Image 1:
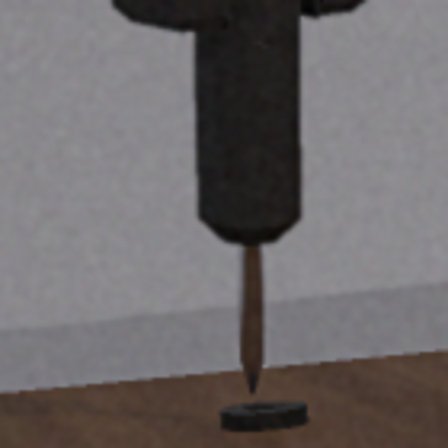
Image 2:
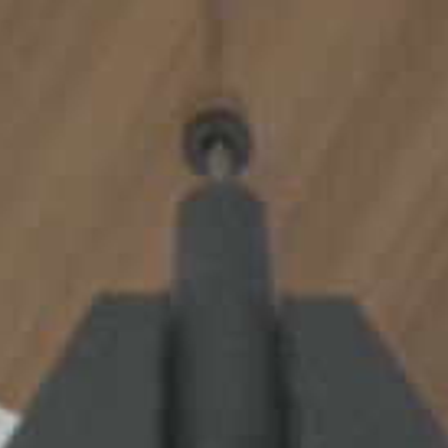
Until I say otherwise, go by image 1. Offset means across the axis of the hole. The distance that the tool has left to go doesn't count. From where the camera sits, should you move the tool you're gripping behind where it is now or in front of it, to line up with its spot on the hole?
In front
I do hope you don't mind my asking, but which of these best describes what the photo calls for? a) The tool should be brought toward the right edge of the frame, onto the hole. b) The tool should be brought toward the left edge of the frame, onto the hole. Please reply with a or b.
a
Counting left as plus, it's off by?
1 mm
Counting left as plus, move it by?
-1 mm
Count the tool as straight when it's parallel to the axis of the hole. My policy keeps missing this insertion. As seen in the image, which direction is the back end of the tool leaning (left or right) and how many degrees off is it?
Right, 4 degrees
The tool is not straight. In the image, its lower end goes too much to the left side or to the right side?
left
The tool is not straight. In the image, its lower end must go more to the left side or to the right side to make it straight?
right
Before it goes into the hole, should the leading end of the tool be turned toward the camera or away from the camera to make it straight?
toward
